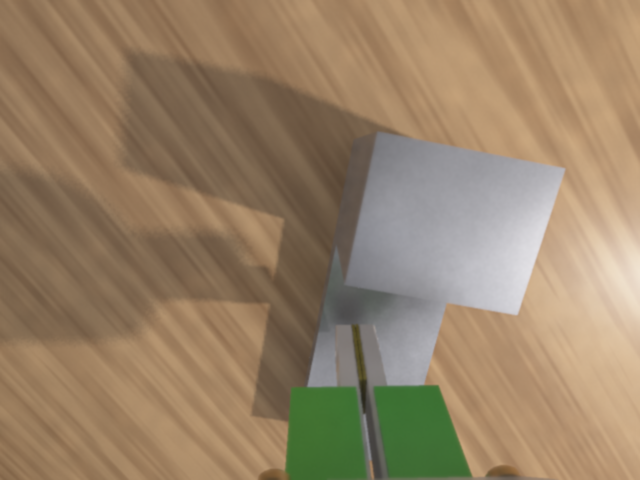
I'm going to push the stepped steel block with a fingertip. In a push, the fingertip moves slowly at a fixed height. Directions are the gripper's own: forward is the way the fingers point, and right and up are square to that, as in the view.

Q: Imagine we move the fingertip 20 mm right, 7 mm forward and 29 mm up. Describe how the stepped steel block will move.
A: It slides along with almost no turn.

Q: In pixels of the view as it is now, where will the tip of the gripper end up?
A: (430, 237)

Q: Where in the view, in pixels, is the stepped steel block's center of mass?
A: (396, 273)
